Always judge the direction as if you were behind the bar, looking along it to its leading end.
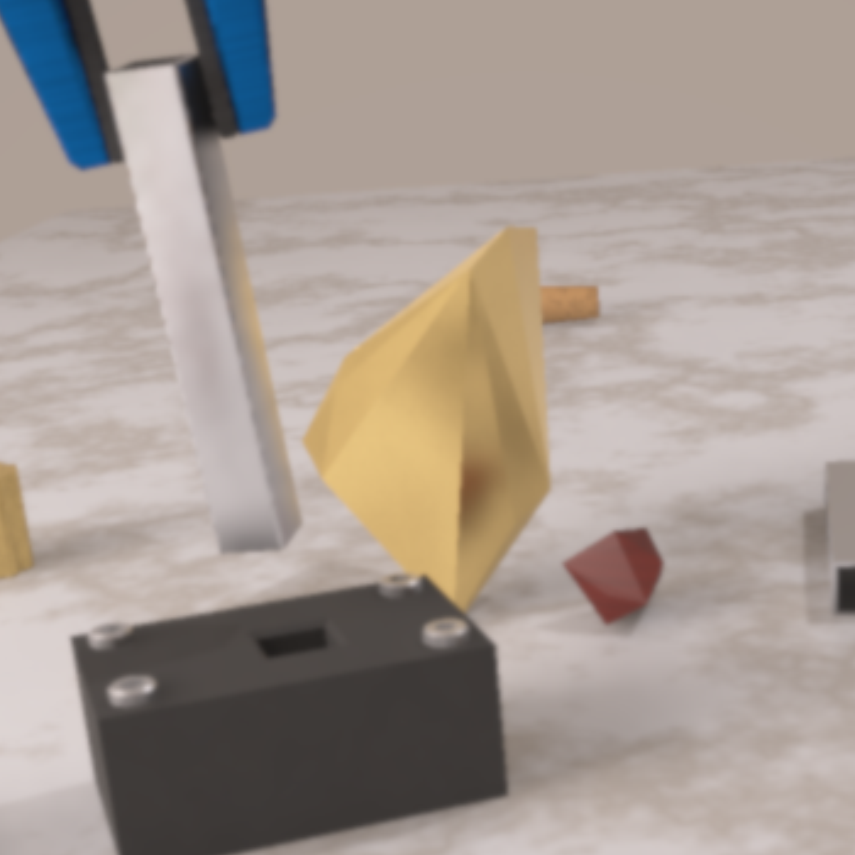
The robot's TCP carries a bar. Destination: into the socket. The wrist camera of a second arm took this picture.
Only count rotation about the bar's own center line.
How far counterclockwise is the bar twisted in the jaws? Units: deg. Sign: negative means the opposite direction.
-19
